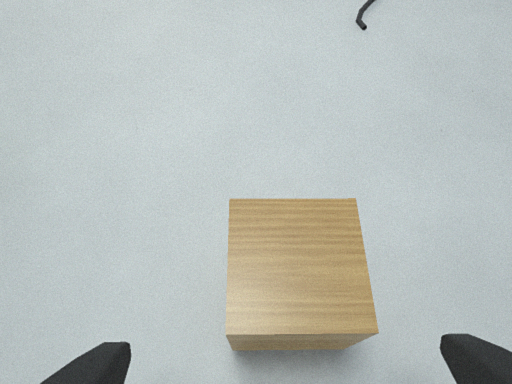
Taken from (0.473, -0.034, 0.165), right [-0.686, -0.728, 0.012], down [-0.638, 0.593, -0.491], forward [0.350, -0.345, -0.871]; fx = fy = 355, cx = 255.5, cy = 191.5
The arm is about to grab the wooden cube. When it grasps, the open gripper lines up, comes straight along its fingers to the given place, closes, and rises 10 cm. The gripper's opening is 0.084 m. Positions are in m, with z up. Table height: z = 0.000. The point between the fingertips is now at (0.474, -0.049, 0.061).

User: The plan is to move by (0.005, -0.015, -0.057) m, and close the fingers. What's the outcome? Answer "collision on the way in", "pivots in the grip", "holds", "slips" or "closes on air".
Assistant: holds
